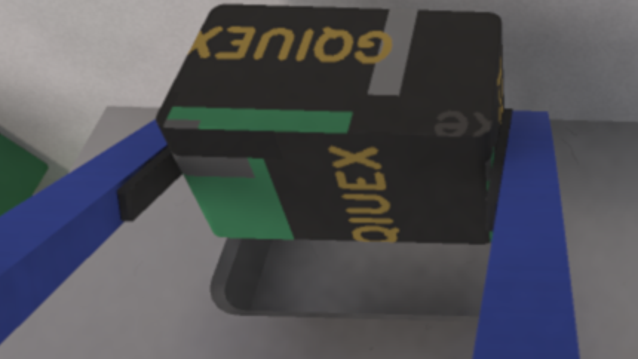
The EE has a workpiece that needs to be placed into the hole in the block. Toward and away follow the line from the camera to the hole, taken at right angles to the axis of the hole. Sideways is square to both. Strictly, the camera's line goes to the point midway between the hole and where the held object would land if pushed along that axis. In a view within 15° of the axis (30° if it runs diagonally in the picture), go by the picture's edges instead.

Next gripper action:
It's lined up and straight, so push it straight in.

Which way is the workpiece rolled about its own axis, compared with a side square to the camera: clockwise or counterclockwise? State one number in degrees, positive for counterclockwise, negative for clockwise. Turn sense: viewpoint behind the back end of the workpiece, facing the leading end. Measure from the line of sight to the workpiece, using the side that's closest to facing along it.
-21.2
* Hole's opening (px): (380, 229)
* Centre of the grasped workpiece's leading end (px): (367, 176)
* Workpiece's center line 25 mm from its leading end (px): (345, 81)
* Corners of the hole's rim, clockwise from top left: (265, 158), (522, 166), (513, 312), (213, 304)
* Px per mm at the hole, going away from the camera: 4.3
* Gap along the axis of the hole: 17.3 mm
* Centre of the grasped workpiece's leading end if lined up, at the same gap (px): (367, 177)
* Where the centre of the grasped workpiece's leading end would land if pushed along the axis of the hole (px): (380, 229)
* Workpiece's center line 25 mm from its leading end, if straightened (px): (345, 81)
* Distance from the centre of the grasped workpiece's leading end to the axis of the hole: 0.1 mm
